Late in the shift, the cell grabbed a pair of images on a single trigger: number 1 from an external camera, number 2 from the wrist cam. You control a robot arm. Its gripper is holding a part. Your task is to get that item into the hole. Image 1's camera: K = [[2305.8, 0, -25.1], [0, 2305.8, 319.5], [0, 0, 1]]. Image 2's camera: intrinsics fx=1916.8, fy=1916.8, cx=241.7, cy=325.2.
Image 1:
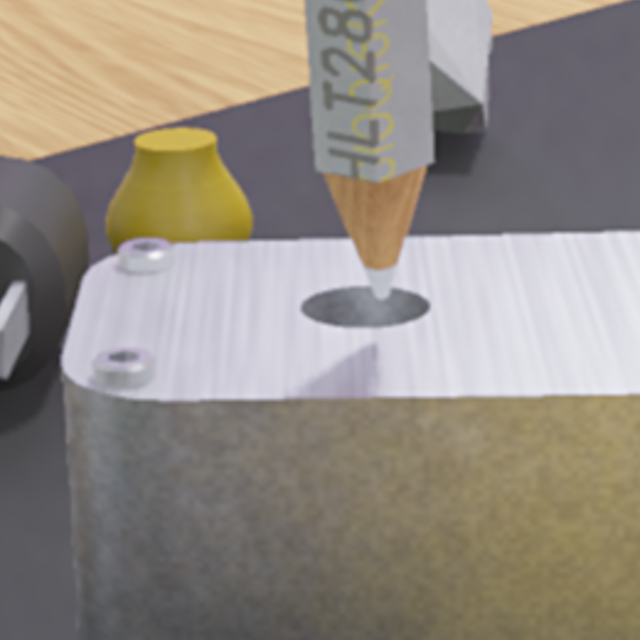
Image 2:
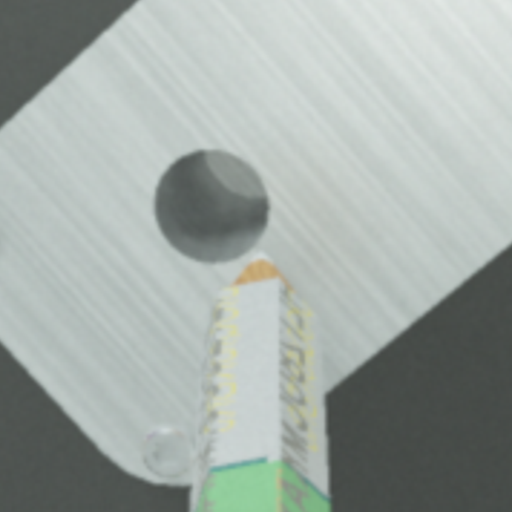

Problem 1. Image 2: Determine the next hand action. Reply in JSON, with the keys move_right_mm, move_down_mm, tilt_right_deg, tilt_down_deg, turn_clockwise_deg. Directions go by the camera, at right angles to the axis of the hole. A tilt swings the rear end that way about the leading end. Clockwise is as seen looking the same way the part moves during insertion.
{"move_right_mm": -5.2, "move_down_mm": -3.9, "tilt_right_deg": -8, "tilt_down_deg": -12, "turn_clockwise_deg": 0}
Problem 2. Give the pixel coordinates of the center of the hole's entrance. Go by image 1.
(365, 306)
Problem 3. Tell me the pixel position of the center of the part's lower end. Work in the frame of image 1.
(381, 295)
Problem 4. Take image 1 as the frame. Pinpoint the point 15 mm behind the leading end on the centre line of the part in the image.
(372, 138)
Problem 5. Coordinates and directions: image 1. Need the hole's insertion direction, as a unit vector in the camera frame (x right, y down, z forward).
[0.07, 0.94, 0.34]
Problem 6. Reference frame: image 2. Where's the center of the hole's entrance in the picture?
(211, 206)
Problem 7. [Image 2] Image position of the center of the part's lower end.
(261, 257)
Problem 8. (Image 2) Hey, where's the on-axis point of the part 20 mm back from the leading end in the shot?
(260, 363)
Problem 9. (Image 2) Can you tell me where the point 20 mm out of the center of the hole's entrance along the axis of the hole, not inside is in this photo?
(173, 258)
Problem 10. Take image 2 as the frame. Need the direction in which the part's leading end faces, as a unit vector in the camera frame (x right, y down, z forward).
[0.01, -0.48, 0.88]
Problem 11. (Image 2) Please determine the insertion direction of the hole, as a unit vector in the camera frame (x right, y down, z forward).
[0.15, -0.28, 0.95]
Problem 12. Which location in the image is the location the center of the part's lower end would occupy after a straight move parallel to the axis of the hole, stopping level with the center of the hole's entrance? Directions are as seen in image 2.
(265, 248)
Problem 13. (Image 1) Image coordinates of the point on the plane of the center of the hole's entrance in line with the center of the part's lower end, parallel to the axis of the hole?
(382, 332)
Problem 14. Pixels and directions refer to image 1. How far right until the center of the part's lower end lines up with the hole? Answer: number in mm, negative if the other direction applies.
-1.4
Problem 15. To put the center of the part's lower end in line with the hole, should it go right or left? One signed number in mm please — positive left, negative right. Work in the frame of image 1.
1.4
